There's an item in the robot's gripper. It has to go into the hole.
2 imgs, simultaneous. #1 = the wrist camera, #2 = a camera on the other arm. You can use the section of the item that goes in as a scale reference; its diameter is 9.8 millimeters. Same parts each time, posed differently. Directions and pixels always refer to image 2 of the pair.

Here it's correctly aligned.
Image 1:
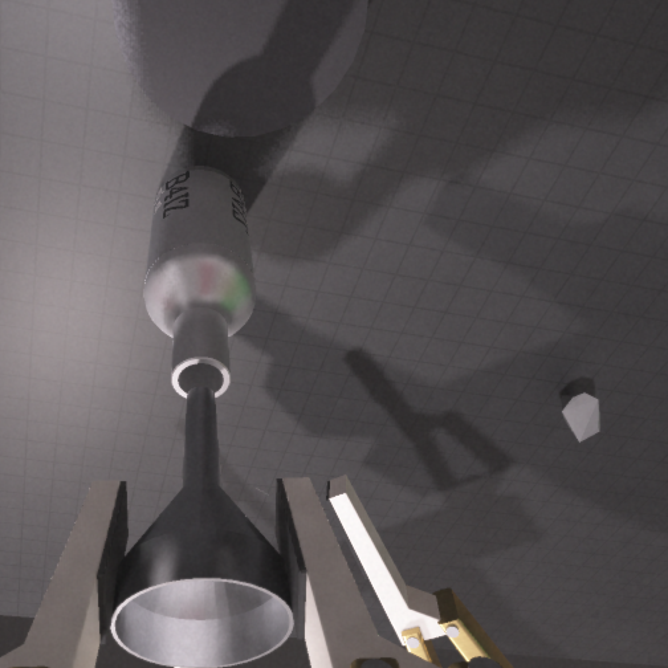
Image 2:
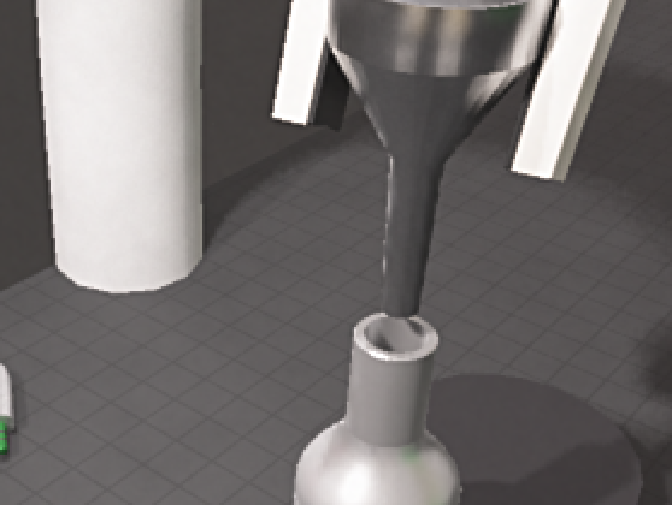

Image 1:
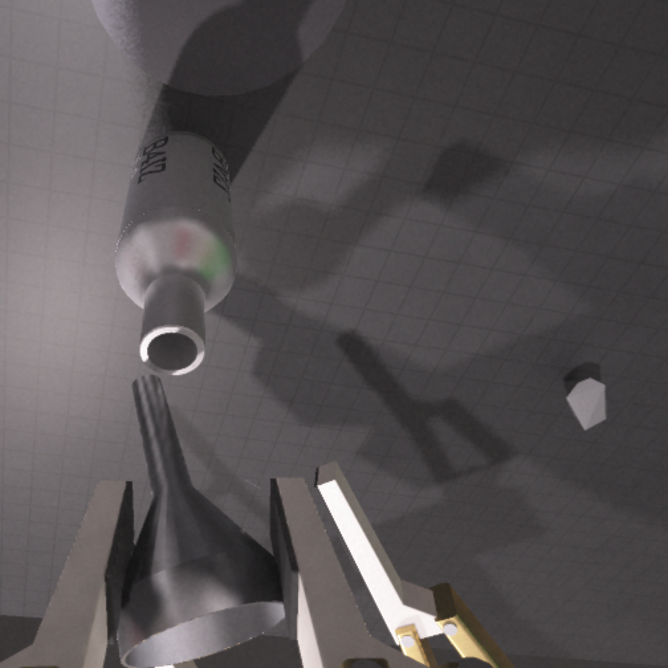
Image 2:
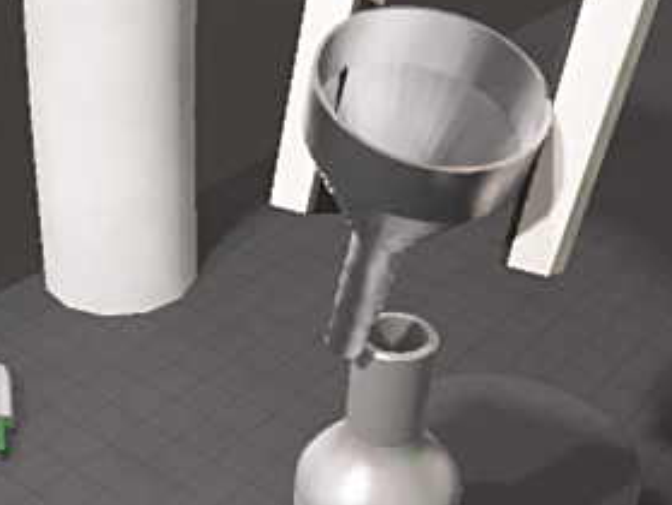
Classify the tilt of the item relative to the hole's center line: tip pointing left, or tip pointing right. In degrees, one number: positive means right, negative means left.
-9.2
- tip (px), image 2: [344, 342]
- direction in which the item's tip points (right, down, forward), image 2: [-0.13, 0.52, 0.84]

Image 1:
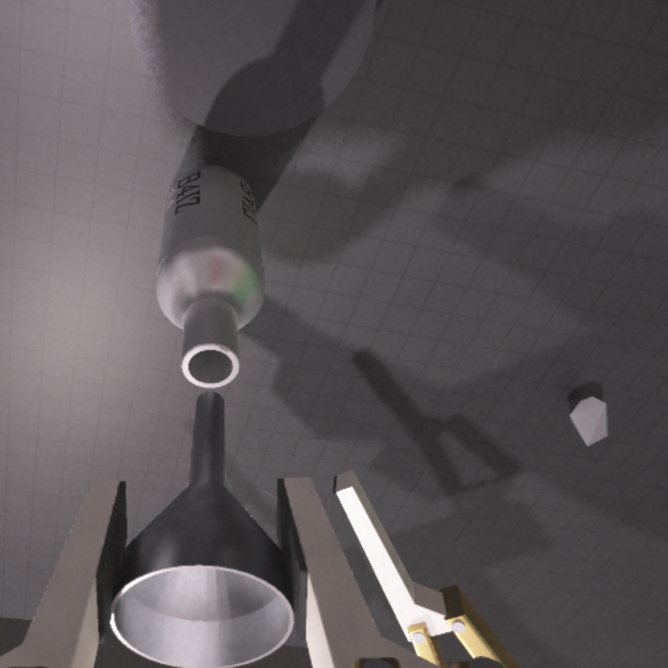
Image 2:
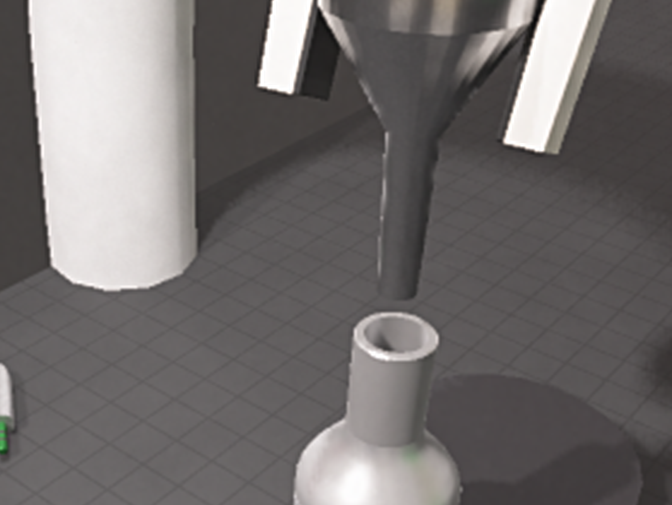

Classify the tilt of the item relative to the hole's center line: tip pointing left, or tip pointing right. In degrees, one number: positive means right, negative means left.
0.7
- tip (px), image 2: [397, 291]
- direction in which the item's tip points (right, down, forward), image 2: [-0.01, 0.80, 0.60]
